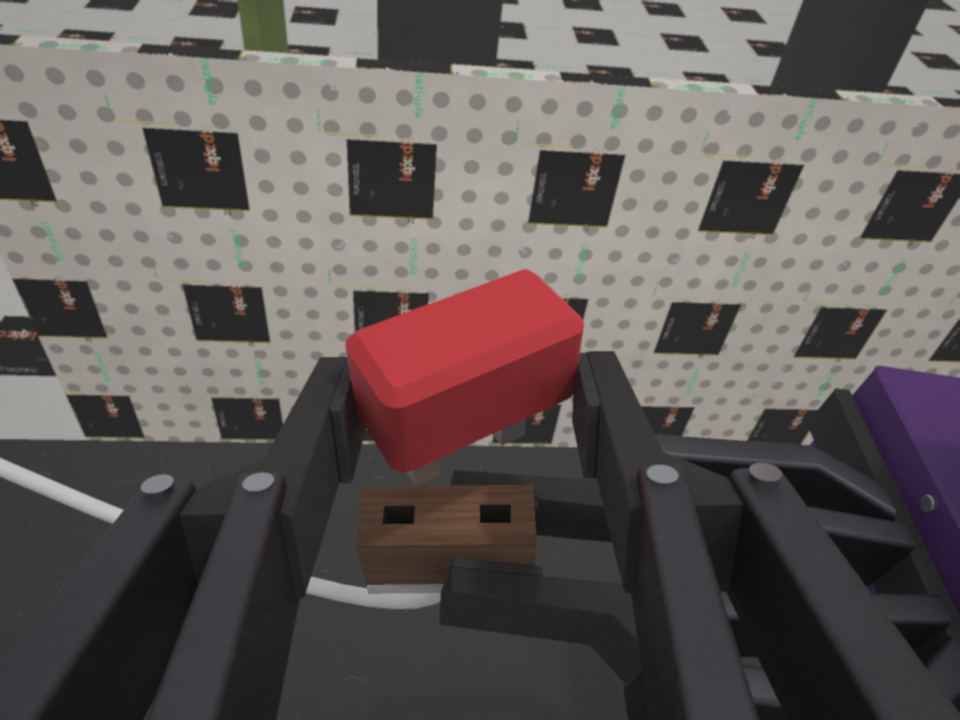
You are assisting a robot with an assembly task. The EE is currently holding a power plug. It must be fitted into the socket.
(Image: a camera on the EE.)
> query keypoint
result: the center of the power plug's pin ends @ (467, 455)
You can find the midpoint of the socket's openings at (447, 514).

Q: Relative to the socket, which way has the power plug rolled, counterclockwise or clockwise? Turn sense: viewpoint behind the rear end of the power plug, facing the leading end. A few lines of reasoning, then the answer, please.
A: Across its leading end, its midline runs from (411, 481) to (519, 430)
Matched to the socket, that would run from (404, 455) to (529, 455)
So it's rolled about 30° counterclockwise
So: Counterclockwise
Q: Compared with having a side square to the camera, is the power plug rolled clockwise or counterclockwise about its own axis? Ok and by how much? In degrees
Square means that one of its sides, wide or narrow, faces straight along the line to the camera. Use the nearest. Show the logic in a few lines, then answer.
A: Across its leading end, its midline runs from (411, 481) to (519, 430)
Square to the camera, that would run from (404, 455) to (529, 454)
So it's rolled about 29° counterclockwise
So: Counterclockwise, 29 deg
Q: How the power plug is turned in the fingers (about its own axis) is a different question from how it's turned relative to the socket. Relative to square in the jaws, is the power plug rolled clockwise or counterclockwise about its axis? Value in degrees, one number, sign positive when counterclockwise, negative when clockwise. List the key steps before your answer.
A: Across its leading end, its midline runs from (411, 481) to (519, 430)
Square in the fingers, that would run from (404, 455) to (529, 455)
So it's rolled about 30° counterclockwise
So: 30
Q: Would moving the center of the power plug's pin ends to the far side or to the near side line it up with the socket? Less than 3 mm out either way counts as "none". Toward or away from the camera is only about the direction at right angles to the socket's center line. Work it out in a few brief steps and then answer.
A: Leading end at (467, 455), socket at (447, 514)
Gap along the axis ≈ 9.4 mm
Pushed straight in, it lands at (468, 479)
Its miss has a component of 33.3 px to the far side
Scale that way ≈ 3.64 px/mm
Offset = 33.3 / 3.64 = 9.1 mm
So: Near side
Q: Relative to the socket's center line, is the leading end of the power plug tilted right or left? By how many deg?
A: Left, 1 deg
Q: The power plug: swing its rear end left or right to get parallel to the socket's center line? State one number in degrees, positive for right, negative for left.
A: -1
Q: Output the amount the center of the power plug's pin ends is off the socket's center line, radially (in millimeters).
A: 10.6 mm
